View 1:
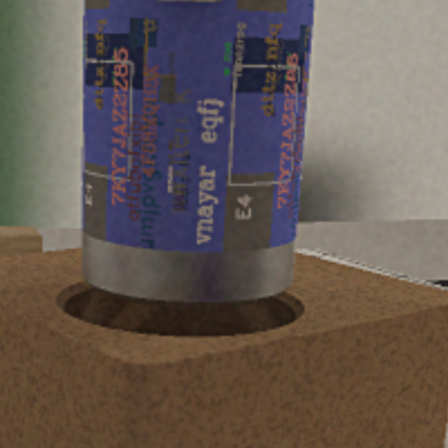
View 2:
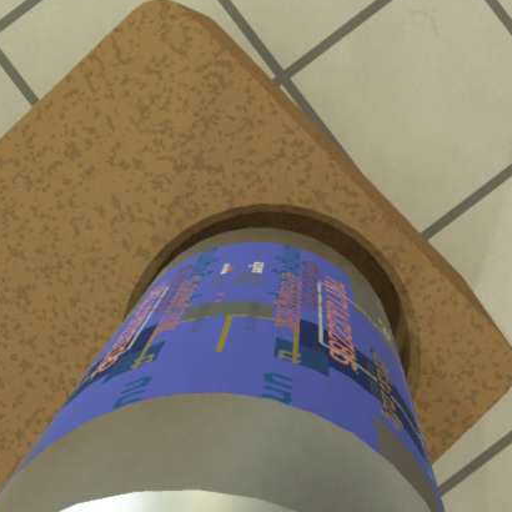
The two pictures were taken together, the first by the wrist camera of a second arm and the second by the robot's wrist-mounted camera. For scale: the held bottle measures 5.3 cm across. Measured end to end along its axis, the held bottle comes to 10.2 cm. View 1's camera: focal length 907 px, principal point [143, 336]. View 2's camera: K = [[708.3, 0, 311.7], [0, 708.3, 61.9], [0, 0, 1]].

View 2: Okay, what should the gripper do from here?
It's lined up and straight, so guide it straight in.
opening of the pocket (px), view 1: [179, 300]
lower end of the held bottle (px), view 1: [186, 282]
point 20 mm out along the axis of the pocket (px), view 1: [182, 222]
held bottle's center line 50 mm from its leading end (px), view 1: [195, 77]
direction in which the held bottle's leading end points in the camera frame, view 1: [-0.03, 0.96, 0.29]
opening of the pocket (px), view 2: [269, 355]
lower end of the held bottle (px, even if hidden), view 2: [261, 357]
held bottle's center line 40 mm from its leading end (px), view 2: [241, 473]
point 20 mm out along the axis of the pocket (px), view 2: [263, 401]
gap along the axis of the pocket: 4.3 mm
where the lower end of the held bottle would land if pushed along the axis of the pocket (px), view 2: [262, 348]
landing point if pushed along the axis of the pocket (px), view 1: [185, 299]
